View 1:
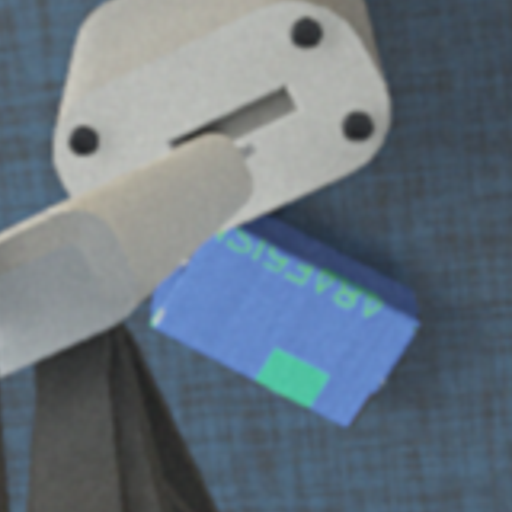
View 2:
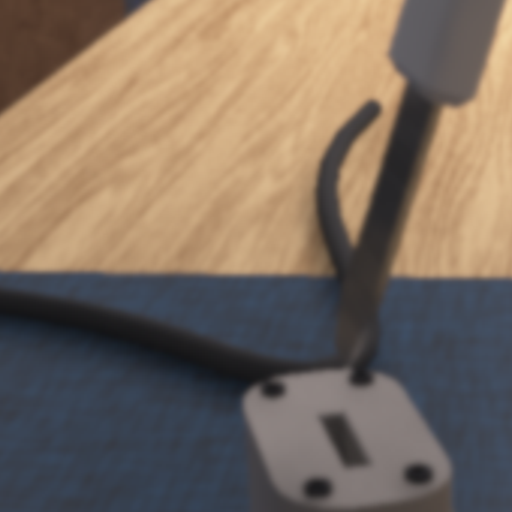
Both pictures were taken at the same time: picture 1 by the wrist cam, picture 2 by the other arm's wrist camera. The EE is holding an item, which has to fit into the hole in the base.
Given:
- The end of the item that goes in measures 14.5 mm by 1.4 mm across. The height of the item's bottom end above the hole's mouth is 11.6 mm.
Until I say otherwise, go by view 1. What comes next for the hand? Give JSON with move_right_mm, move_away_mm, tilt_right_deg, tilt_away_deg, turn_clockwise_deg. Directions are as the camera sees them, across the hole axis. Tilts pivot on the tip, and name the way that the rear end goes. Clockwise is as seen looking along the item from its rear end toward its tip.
{"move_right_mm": 3.2, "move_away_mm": -0.5, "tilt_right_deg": 8, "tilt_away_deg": 18, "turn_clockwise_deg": 0}
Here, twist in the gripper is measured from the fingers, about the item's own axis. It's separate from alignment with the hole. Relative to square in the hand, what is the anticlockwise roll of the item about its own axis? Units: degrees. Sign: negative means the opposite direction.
-11.3
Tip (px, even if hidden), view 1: (209, 165)
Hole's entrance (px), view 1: (234, 126)
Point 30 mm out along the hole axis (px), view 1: (236, 226)
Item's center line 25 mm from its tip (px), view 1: (175, 188)
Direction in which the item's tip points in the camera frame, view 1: [0.27, 0.03, 0.96]
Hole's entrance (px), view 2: (343, 439)
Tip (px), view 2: (341, 357)
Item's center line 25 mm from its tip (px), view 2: (390, 200)
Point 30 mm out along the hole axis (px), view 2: (334, 248)
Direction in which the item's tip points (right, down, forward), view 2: [-0.26, 0.94, 0.22]
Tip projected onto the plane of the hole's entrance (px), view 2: (345, 429)
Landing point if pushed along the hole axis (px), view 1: (210, 130)
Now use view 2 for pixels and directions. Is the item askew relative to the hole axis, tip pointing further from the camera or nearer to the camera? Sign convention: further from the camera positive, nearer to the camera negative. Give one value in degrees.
-3.6
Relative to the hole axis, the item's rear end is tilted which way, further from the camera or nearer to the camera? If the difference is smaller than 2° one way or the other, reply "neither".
Further
